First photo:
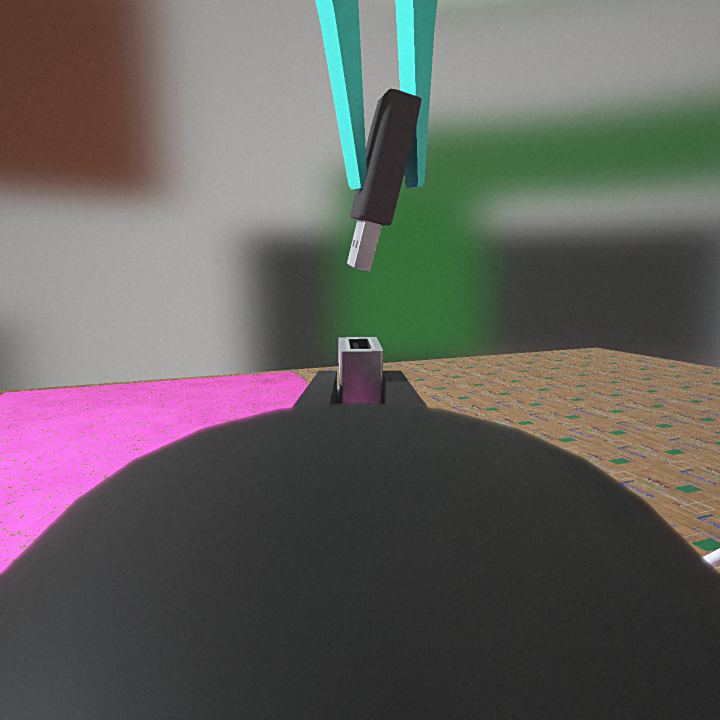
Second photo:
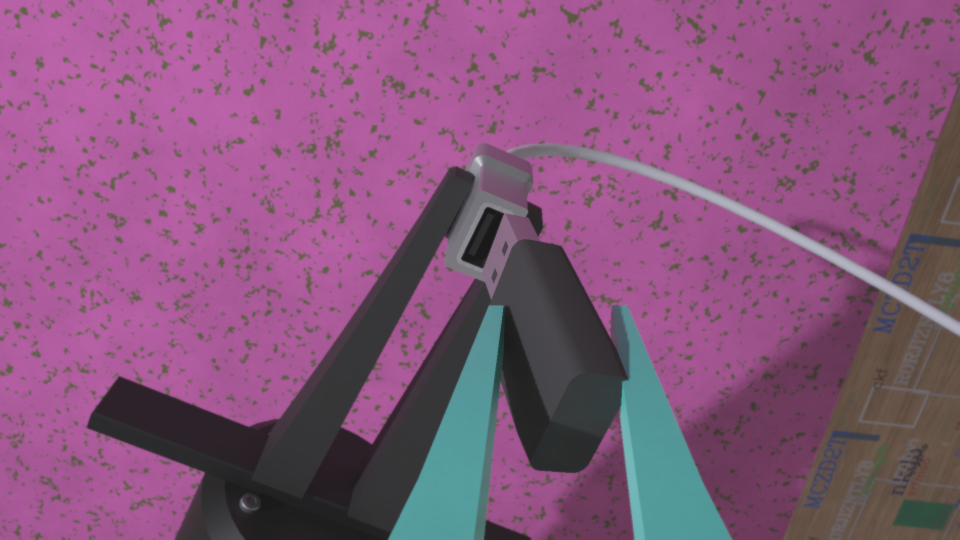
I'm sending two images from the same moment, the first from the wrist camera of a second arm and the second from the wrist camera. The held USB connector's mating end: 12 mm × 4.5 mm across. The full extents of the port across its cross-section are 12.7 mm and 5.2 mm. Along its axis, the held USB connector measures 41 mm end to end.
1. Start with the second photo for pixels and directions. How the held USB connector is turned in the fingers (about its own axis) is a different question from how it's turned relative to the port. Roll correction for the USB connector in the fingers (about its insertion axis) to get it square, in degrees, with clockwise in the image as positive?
-22°

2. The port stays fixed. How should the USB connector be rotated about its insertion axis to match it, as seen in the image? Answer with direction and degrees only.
clockwise 6 degrees

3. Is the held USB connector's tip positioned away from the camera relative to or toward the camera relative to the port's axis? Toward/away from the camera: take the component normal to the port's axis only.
toward

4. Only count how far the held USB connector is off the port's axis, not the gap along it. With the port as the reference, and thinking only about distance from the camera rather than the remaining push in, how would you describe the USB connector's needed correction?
Further from the camera

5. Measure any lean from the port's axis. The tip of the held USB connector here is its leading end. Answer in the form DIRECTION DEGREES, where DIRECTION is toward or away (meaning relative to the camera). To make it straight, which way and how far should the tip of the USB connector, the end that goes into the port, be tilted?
away 6

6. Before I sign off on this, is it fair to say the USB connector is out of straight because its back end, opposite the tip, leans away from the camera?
Yes

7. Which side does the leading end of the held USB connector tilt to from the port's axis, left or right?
left

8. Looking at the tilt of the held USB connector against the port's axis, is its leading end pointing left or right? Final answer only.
left
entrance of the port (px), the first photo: [359, 343]
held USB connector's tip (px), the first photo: [358, 267]
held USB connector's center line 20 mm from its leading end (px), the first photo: [377, 189]
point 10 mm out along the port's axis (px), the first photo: [359, 304]
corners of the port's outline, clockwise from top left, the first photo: [348, 339], [367, 338], [371, 348], [350, 349]
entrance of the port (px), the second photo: [485, 238]
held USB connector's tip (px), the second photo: [504, 245]
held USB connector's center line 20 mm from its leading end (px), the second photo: [535, 318]
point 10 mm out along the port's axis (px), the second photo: [483, 262]
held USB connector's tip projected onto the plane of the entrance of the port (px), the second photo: [504, 201]
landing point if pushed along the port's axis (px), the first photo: [358, 337]

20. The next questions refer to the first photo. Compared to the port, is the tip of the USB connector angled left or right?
Left.

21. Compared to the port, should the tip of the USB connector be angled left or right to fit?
Right.

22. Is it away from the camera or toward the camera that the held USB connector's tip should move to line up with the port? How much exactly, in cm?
0.86 cm toward

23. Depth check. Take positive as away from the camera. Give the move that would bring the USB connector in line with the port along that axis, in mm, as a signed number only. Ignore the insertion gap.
-8.6
